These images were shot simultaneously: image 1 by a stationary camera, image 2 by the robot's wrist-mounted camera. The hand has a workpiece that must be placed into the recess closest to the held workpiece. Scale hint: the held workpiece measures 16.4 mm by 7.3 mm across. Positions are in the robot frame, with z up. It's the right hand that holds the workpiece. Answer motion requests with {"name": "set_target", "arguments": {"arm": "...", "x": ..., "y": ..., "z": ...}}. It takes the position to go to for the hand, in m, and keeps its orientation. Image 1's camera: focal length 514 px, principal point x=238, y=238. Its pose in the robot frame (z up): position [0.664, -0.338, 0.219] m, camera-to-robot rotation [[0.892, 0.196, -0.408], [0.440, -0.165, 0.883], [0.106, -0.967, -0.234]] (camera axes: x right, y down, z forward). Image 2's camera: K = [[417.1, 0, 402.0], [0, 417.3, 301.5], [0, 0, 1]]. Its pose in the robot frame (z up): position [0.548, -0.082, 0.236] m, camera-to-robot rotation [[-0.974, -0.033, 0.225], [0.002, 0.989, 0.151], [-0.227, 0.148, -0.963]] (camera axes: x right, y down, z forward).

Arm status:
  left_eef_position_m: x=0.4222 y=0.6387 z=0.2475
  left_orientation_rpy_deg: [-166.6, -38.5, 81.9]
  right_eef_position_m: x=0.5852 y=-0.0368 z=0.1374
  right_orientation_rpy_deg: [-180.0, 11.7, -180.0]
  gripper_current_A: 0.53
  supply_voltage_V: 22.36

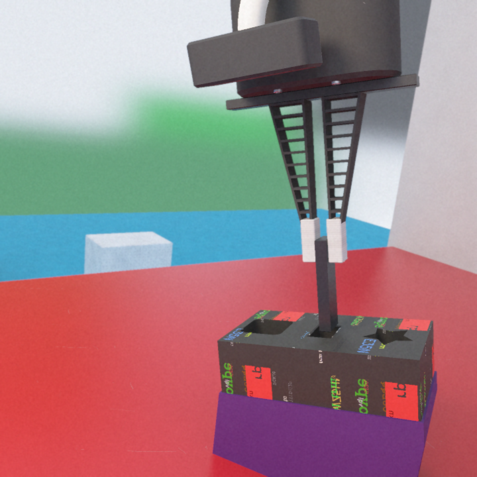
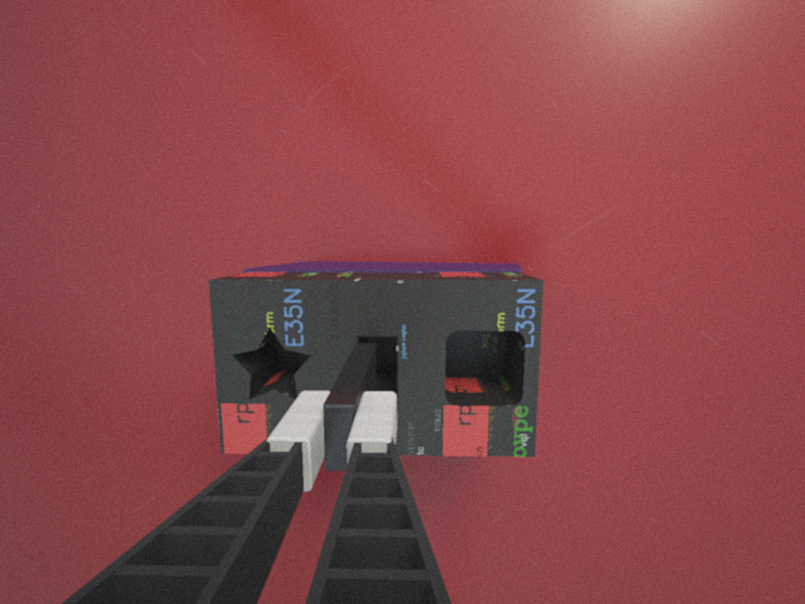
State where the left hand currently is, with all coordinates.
x=0.4222 y=0.6387 z=0.2475
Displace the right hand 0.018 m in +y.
{"name": "set_target", "arguments": {"arm": "right", "x": 0.5852, "y": -0.0188, "z": 0.1374}}
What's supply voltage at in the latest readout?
22.36 V
